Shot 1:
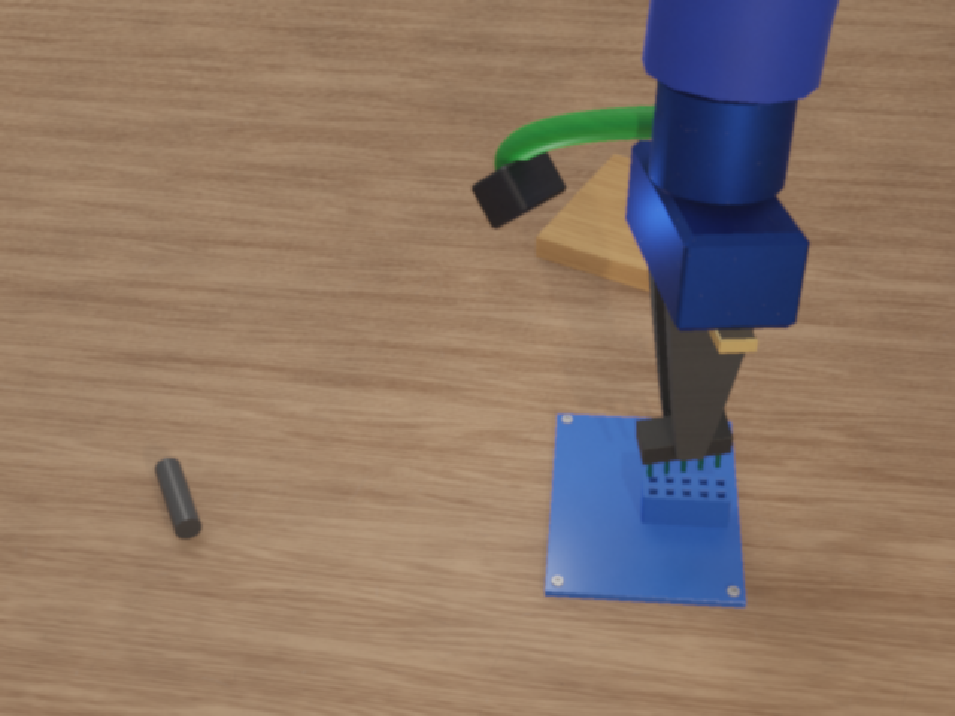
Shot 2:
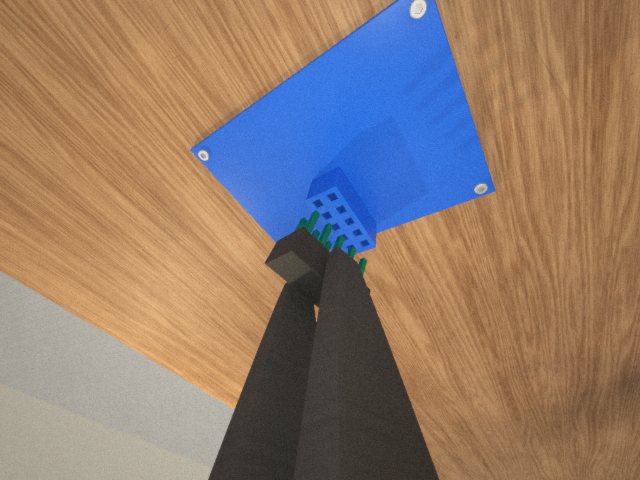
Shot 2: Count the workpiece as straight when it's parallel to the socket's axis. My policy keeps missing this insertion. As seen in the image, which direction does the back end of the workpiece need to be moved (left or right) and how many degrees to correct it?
Right, 9 degrees
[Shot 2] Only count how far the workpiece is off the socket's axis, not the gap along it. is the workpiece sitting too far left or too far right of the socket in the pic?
too far left
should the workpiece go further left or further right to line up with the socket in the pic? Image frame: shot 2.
further right
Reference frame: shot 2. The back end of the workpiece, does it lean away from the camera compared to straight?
Yes
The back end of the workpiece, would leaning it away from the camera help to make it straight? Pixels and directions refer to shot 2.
No
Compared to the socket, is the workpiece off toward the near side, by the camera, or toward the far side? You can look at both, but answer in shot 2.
Toward the near side, 3.0 mm.
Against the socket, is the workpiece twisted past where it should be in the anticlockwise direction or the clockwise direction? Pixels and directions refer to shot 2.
anticlockwise
